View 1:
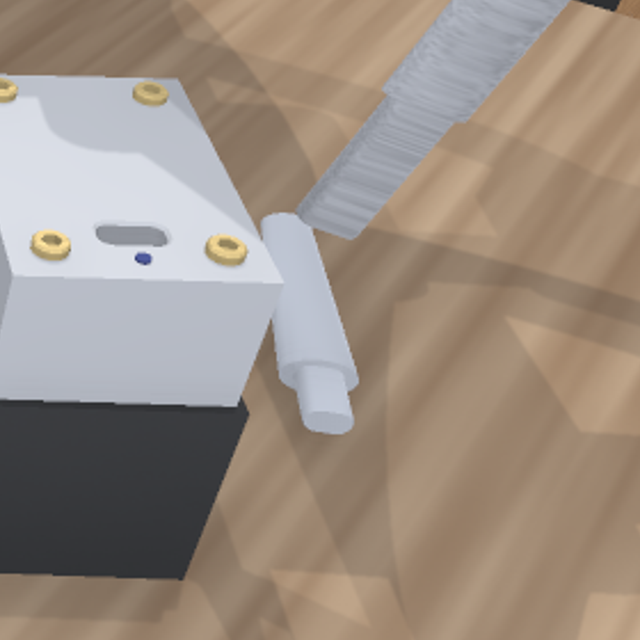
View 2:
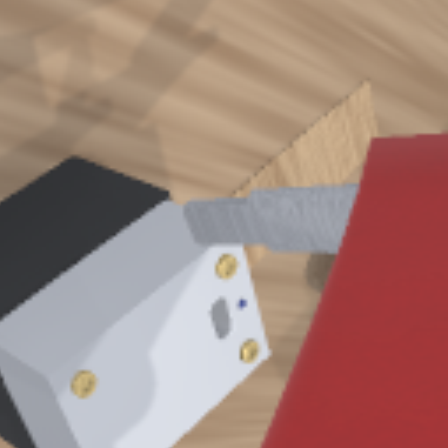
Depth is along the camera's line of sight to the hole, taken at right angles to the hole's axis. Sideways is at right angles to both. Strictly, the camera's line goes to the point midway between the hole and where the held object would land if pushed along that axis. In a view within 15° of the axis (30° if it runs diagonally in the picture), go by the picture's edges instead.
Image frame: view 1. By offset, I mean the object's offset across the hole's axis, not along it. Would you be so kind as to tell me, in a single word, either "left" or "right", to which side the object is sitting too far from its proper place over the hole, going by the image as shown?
right
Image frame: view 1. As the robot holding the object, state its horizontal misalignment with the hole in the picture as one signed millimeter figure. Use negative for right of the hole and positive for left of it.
-20.8 mm
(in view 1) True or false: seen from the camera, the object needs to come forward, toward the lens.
True
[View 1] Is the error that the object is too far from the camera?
Yes
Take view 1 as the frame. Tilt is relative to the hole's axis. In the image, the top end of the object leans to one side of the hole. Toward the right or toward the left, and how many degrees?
Toward the right, 16°
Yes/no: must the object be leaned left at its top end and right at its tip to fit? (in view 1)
yes
